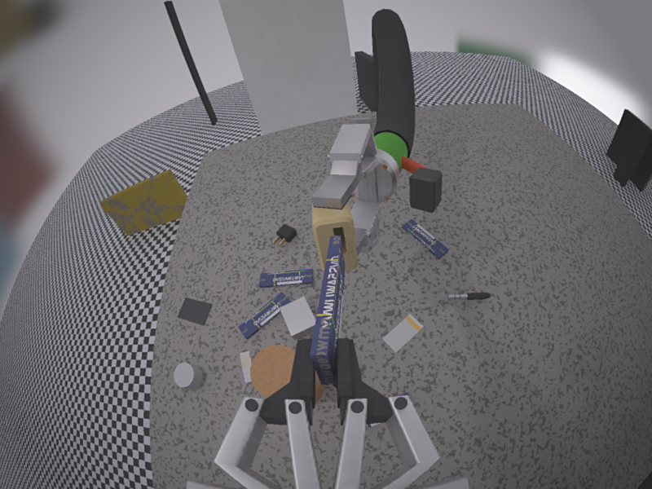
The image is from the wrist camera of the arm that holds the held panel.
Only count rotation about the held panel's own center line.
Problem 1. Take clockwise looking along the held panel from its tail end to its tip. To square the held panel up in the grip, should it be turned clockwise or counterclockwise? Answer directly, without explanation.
clockwise

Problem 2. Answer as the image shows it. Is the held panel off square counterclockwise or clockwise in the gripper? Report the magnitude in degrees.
counterclockwise, 9 deg

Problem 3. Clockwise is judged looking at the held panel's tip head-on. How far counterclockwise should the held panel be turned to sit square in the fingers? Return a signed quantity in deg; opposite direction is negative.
9

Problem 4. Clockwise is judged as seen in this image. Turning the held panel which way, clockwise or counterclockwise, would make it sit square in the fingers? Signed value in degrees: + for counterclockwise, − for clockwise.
-9
